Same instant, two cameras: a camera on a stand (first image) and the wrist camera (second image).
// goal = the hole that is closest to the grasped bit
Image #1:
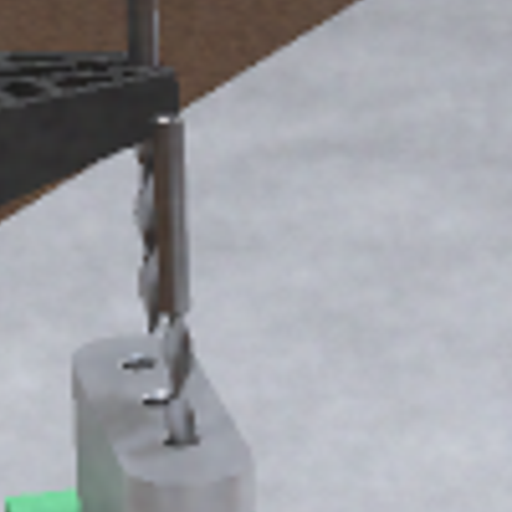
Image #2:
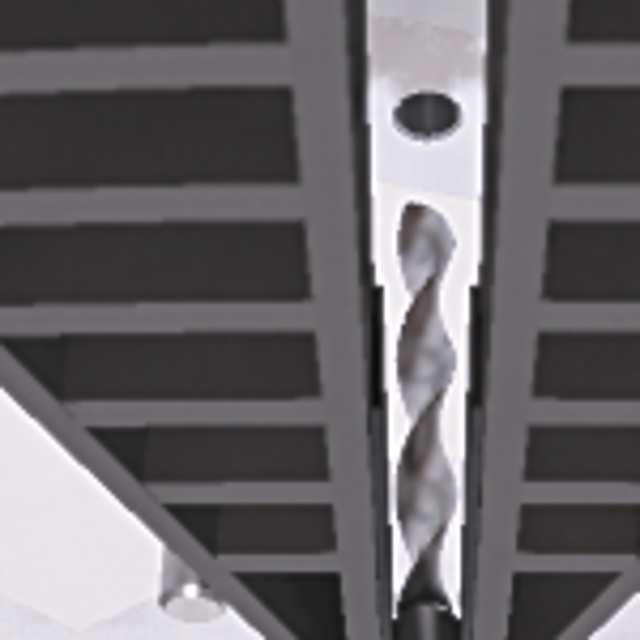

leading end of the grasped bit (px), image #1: (155, 329)
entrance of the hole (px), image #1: (159, 400)
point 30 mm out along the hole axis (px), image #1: (151, 221)
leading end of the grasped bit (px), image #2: (426, 216)
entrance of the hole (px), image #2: (427, 117)
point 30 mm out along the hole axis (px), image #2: (427, 391)
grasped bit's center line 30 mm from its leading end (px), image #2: (426, 520)
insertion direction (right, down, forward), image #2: [0.00, -0.87, 0.49]
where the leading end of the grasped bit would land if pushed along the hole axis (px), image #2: (426, 115)
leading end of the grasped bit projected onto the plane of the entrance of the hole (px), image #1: (158, 400)
